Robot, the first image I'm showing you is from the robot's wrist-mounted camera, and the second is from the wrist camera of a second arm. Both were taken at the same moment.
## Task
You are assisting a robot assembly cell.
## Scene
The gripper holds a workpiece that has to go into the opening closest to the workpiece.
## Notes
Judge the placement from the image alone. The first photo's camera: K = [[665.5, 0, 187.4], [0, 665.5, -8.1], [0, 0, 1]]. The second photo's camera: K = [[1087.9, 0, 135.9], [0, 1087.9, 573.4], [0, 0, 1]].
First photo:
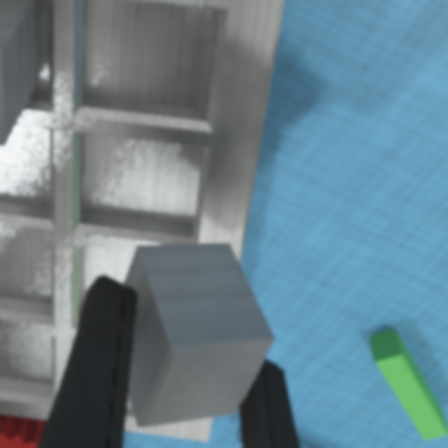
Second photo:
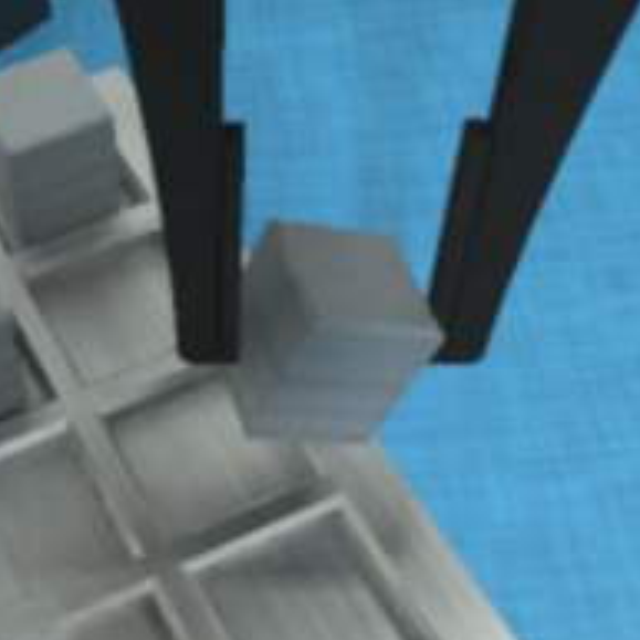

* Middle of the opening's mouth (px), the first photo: (137, 191)
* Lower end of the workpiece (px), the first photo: (168, 277)
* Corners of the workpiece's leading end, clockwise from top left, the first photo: (138, 244), (223, 242), (195, 306), (113, 312)
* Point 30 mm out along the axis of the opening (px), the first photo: (109, 330)
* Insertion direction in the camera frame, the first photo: [0.08, -0.44, 0.90]
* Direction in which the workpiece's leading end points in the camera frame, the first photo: [-0.32, -0.46, 0.83]
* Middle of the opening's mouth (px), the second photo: (208, 439)
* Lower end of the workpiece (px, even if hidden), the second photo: (285, 393)
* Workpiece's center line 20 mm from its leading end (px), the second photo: (357, 276)
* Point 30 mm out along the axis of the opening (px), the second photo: (211, 299)
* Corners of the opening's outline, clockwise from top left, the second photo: (102, 410), (242, 351), (319, 469), (171, 534)
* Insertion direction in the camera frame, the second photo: [0.05, 0.44, 0.90]
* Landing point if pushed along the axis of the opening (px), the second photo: (277, 450)
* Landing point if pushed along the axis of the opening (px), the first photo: (176, 220)
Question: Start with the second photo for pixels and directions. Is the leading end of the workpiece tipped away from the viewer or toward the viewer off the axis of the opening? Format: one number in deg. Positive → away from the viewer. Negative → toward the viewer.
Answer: -12
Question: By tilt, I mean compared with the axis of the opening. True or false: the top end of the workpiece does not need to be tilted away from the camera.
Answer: True
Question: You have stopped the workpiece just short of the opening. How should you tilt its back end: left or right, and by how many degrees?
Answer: Left, 20°
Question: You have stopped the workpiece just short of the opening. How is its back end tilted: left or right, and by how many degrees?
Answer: Right, 20°
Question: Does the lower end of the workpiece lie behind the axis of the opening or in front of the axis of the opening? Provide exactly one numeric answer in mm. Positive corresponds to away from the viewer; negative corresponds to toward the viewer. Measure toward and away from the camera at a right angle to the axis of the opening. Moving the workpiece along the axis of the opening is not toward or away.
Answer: -1.2
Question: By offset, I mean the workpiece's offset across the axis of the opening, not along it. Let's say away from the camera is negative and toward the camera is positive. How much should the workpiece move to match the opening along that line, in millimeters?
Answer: -1.2 mm
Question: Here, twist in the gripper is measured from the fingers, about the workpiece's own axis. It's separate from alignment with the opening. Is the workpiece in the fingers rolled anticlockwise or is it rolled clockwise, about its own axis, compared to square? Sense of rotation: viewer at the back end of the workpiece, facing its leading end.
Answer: Anticlockwise
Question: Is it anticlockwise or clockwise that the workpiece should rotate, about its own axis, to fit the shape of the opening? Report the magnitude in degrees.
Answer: Anticlockwise, 13 deg
